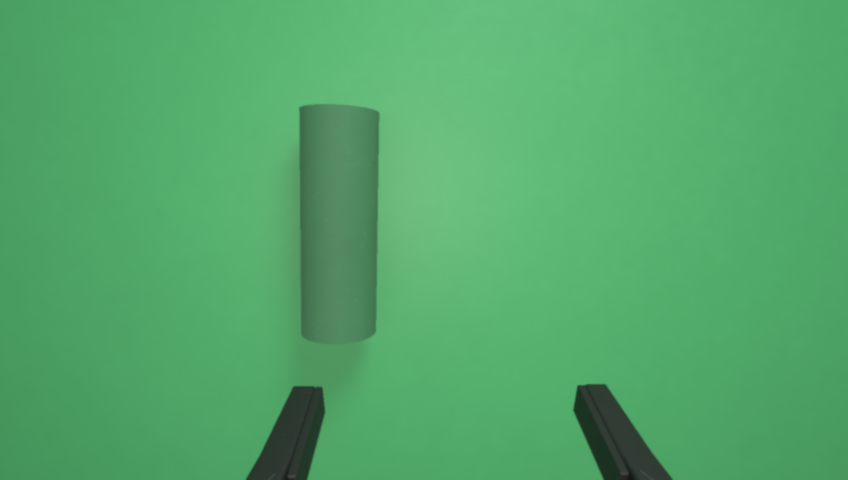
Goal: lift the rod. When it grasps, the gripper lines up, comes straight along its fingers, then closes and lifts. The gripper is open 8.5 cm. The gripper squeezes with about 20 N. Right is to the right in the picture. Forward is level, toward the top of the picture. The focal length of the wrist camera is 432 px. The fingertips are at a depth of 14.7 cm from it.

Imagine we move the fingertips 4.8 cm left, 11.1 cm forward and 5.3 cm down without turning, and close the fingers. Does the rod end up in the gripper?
No

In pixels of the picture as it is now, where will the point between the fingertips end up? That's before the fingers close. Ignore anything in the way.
[331, 90]
